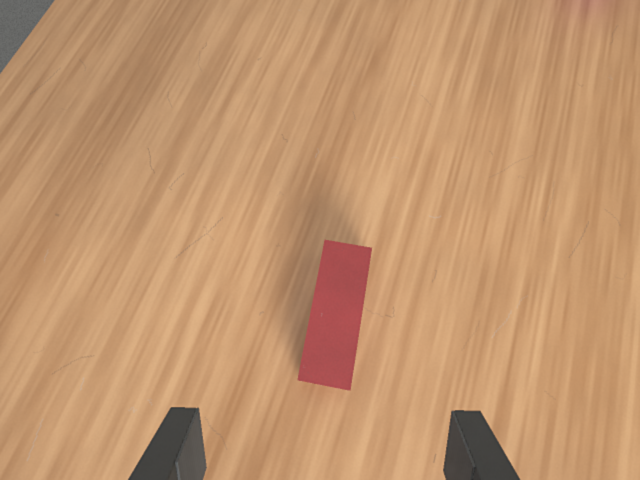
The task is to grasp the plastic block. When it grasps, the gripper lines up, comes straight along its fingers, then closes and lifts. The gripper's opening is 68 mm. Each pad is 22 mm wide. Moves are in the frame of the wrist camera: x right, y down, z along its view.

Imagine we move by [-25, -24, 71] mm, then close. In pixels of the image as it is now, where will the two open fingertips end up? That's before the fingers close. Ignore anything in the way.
[192, 309] and [343, 310]

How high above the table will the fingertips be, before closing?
15 mm

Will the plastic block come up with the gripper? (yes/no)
no

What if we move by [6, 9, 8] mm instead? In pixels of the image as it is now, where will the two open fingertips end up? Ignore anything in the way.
[229, 457] and [458, 460]

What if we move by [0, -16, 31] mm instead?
[228, 349] and [419, 351]

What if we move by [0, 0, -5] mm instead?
[198, 446] and [452, 450]
